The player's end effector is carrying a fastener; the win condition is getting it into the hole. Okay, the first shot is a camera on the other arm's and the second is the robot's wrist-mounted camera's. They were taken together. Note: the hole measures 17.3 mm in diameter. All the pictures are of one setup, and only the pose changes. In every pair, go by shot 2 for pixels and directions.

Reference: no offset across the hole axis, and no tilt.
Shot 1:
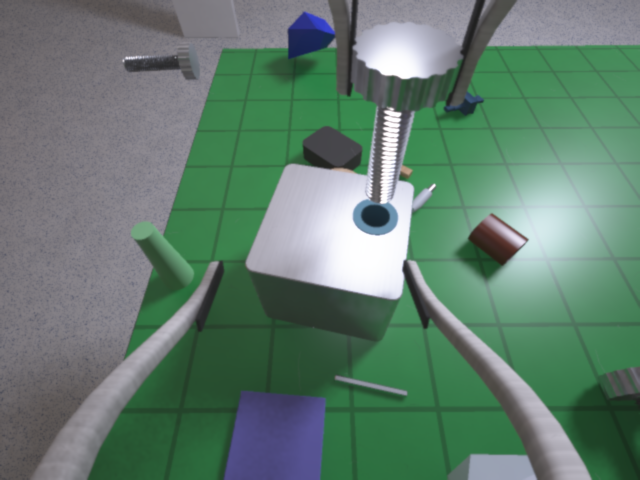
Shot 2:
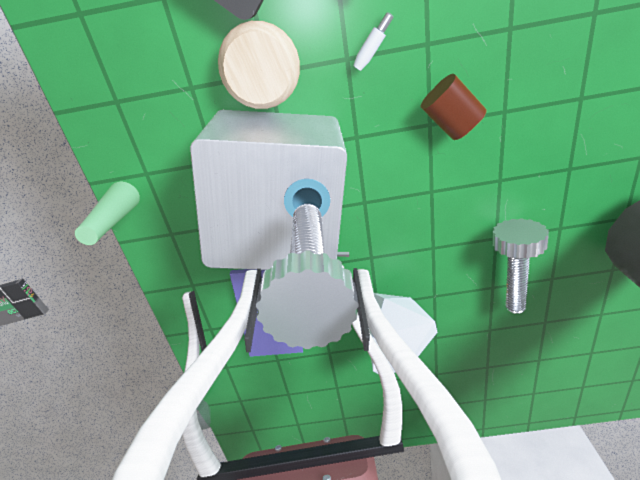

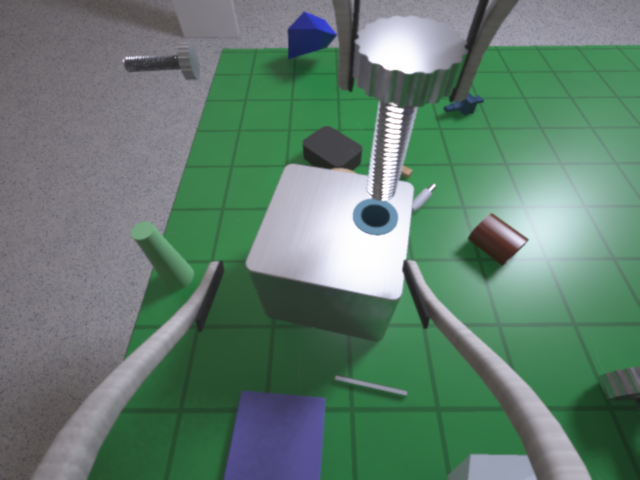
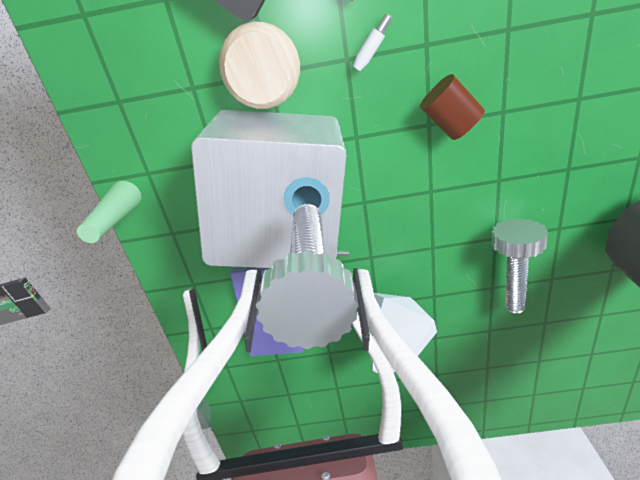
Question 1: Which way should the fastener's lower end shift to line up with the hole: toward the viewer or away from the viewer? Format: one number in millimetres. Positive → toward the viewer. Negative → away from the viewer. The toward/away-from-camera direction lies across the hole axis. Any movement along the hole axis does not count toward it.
0.1

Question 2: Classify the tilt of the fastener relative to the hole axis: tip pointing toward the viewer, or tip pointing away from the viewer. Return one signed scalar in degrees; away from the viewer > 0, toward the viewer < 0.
0
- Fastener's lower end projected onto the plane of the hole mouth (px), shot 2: (307, 199)
